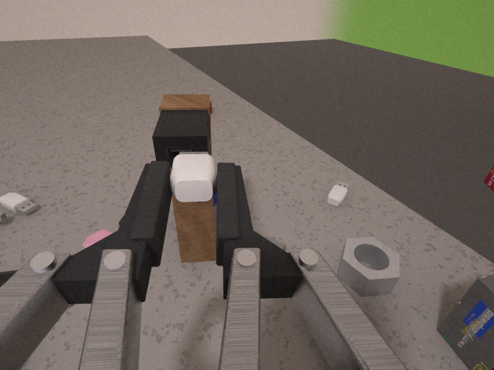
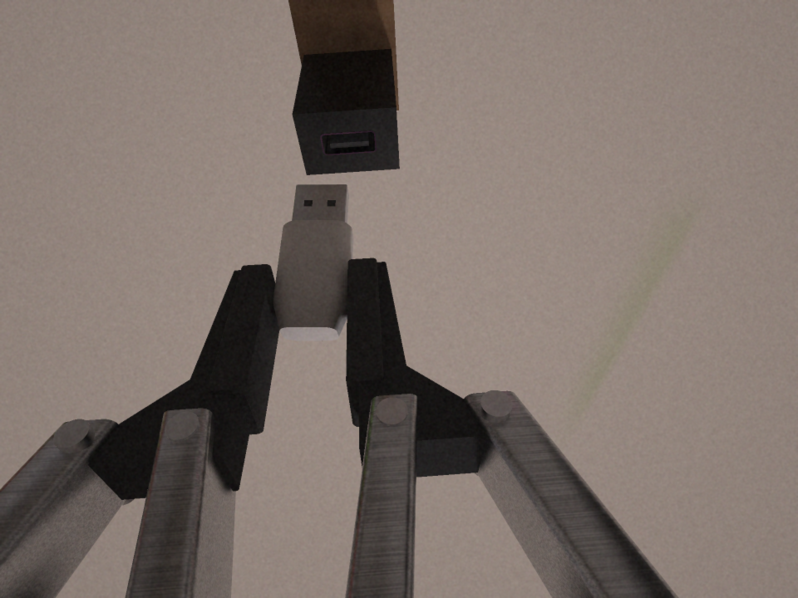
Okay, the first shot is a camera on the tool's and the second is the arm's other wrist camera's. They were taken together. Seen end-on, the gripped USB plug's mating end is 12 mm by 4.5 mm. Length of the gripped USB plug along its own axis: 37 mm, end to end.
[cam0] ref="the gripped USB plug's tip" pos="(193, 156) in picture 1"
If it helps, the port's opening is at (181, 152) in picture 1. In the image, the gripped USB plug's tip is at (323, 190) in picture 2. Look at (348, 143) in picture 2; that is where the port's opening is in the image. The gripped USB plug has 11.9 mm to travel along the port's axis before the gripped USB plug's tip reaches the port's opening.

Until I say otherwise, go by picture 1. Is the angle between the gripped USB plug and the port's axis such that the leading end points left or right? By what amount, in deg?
left, 1°
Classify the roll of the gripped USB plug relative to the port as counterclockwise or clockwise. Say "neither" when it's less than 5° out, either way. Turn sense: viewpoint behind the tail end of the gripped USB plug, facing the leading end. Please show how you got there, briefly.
Across its leading end, its midline runs from (179, 156) to (208, 156)
Matched to the port, that would run from (179, 157) to (208, 156)
So it's rolled about 2° clockwise
=> neither
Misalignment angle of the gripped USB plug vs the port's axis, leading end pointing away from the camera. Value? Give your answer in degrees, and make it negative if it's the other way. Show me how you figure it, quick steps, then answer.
If it were straight, the gripped USB plug would be seen about 30° from end-on
It's seen about 17° from end-on
Its tail end leans 30 - 17 = 13° towards the camera, so its leading end points away from the camera
=> 13
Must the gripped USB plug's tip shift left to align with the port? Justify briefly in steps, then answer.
Leading end at (193, 156), port at (181, 152)
Gap along the axis ≈ 11.9 mm
Pushed straight in, it lands at (195, 143)
Its miss has a component of 12.2 px right
Scale that way ≈ 2.21 px/mm
Offset = 12.2 / 2.21 = 5.5 mm
=> yes
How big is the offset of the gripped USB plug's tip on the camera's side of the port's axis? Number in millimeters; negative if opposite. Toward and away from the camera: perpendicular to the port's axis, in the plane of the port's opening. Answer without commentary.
5.7
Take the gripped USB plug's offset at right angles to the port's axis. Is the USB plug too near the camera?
Yes
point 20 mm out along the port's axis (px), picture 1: (177, 176)
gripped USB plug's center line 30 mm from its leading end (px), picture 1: (194, 182)
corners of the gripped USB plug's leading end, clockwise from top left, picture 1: (179, 151), (208, 151), (208, 161), (179, 161)
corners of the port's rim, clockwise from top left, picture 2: (321, 135), (373, 131), (375, 150), (324, 154)
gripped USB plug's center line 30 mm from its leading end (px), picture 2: (312, 303)
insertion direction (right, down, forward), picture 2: [-0.05, -0.77, 0.64]
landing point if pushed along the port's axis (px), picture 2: (325, 161)
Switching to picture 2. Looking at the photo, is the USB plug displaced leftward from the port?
Yes
